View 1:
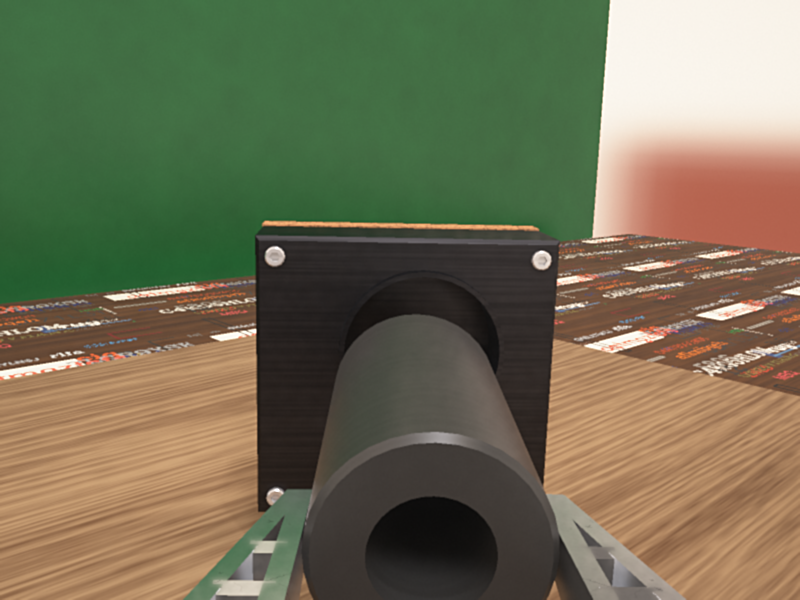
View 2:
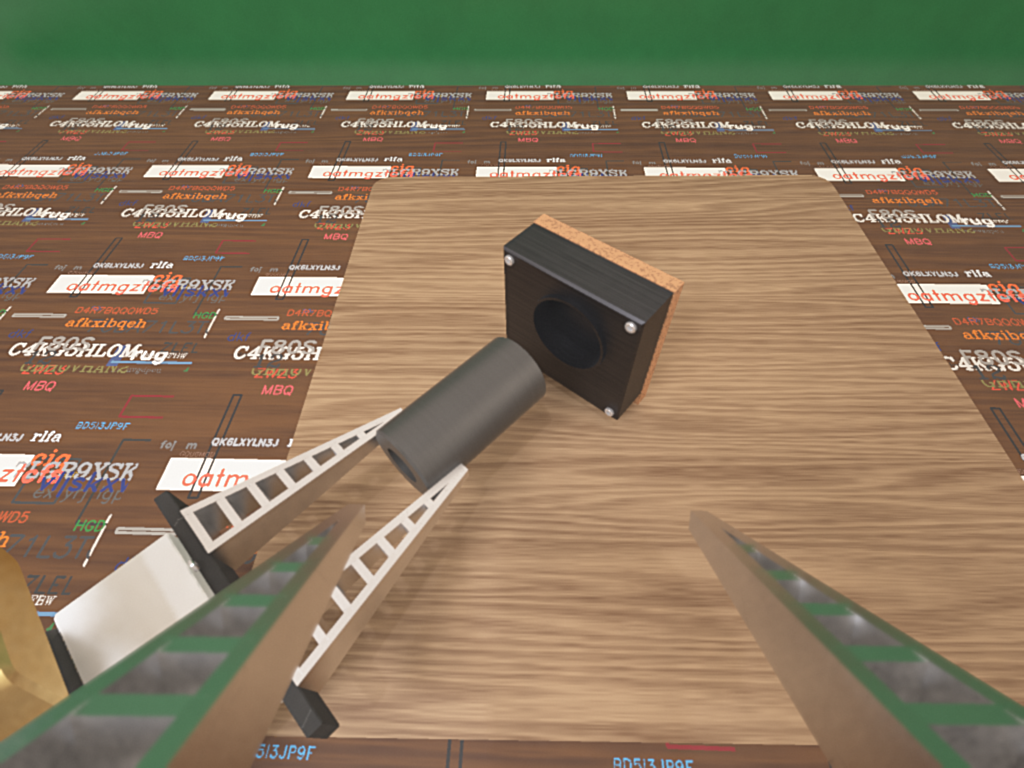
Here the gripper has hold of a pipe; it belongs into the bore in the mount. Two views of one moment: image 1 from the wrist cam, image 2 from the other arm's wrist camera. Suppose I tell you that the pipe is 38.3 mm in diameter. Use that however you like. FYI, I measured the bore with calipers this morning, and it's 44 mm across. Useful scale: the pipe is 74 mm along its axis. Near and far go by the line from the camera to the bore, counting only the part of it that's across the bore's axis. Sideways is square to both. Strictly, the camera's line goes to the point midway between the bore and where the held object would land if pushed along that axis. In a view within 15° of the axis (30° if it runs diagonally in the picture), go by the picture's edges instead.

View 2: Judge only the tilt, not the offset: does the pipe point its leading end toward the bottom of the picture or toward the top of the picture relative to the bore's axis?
Down

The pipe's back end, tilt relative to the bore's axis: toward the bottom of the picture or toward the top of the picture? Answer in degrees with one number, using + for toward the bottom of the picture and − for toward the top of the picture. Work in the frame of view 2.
-3

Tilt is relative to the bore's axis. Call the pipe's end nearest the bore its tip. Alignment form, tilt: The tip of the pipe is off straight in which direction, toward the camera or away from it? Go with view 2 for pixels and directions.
The tip is off straight by 2° toward the camera.

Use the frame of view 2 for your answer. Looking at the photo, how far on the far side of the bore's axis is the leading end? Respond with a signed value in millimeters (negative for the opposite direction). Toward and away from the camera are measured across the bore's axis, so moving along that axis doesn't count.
2.7

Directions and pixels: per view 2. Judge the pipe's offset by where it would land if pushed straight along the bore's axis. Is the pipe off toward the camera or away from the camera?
away from the camera
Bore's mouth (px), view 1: (422, 354)
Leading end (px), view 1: (414, 392)
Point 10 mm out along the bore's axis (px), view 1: (426, 364)
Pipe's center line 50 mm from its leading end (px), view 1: (424, 484)
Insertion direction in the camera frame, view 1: [-0.08, -0.20, 0.98]
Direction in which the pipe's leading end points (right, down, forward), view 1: [-0.01, -0.21, 0.98]
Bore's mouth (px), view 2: (565, 335)
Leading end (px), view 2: (517, 368)
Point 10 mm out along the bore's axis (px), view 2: (554, 346)
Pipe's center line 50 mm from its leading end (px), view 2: (443, 431)
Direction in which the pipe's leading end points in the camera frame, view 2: [0.70, -0.59, 0.41]
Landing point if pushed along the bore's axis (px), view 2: (557, 331)
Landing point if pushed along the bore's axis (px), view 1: (403, 355)
